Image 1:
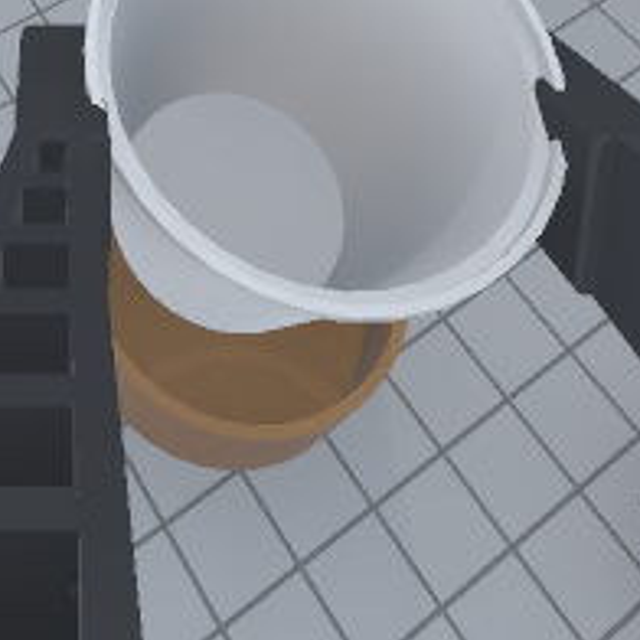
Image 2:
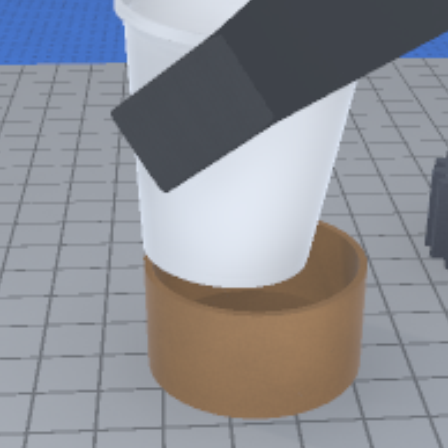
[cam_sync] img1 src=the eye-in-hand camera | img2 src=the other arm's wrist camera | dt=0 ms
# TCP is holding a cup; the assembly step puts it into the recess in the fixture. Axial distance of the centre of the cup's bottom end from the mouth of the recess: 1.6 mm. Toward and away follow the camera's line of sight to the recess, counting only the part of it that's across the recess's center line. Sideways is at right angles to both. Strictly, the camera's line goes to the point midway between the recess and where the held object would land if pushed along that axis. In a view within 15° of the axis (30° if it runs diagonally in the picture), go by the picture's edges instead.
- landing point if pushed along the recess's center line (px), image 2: (225, 254)
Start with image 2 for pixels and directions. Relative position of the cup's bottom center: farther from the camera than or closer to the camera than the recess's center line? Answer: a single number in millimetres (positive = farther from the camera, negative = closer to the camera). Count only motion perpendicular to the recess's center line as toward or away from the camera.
1.6
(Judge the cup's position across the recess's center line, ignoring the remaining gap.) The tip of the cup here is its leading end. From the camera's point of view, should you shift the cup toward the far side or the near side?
The near side
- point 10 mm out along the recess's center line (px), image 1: (253, 225)
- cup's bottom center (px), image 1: (229, 202)
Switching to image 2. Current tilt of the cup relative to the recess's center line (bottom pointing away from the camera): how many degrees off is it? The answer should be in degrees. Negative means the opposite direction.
-1
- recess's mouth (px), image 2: (255, 258)
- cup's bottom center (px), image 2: (225, 247)
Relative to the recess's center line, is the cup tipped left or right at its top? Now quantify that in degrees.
5 degrees right
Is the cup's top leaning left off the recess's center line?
no
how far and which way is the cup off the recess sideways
6.0 mm left
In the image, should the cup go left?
No
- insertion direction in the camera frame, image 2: [-0.01, 0.87, 0.50]
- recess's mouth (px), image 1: (241, 251)
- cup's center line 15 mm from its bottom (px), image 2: (232, 178)
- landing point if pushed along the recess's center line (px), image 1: (227, 206)
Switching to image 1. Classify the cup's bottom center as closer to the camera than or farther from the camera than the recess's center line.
farther
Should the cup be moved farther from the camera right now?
No
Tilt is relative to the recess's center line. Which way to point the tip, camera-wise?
Toward the camera.
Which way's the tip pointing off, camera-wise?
Away from the camera.
